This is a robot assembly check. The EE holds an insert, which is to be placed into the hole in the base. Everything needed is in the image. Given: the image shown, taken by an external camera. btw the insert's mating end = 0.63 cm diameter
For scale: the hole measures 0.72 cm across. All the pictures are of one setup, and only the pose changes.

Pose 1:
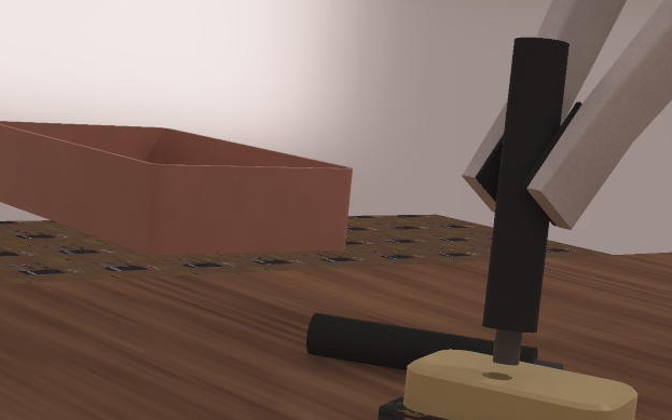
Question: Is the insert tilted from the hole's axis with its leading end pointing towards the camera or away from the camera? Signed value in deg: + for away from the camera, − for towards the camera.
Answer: -8
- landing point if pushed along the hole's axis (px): (504, 376)

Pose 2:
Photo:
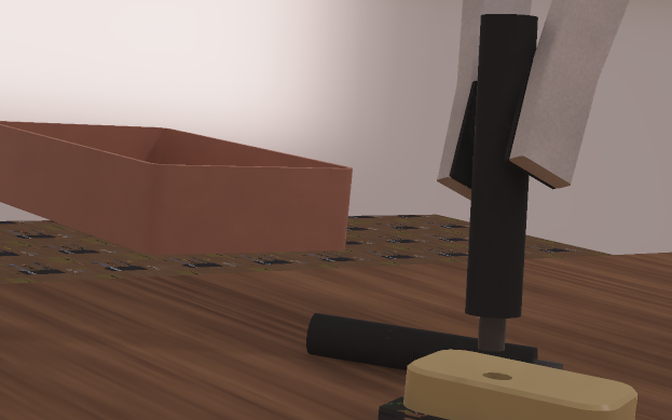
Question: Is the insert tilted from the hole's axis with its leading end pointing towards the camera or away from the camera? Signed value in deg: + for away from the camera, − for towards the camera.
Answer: -3
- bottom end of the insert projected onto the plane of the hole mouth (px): (487, 381)

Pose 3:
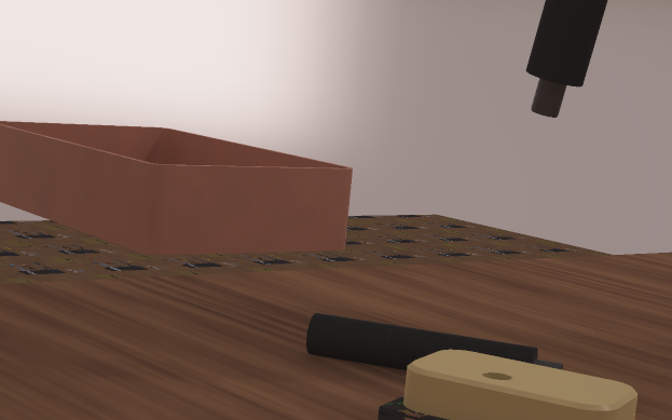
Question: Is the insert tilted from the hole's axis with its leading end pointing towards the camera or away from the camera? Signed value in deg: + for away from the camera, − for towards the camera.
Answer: 8
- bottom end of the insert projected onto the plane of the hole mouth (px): (511, 388)

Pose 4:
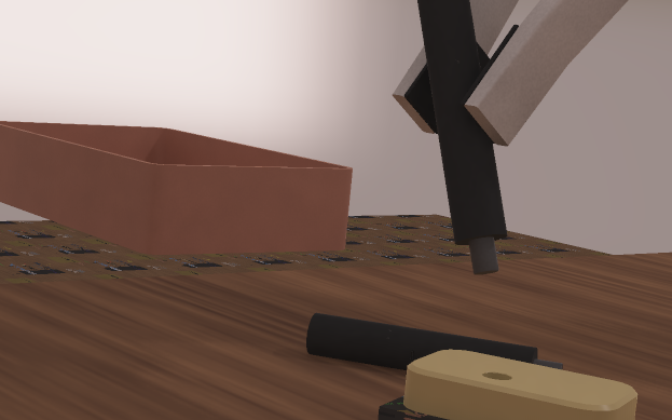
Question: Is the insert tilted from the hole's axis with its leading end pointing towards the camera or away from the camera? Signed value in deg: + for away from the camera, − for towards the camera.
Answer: -16
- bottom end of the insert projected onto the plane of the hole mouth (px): (476, 362)

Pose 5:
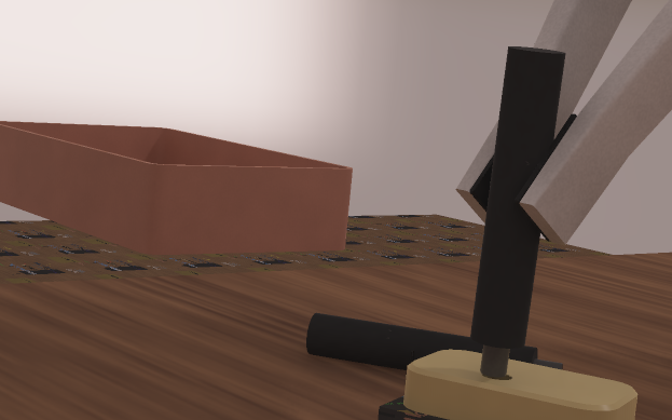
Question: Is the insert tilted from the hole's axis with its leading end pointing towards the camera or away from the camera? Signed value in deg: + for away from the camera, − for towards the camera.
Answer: 4
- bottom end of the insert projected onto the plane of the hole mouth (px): (492, 376)
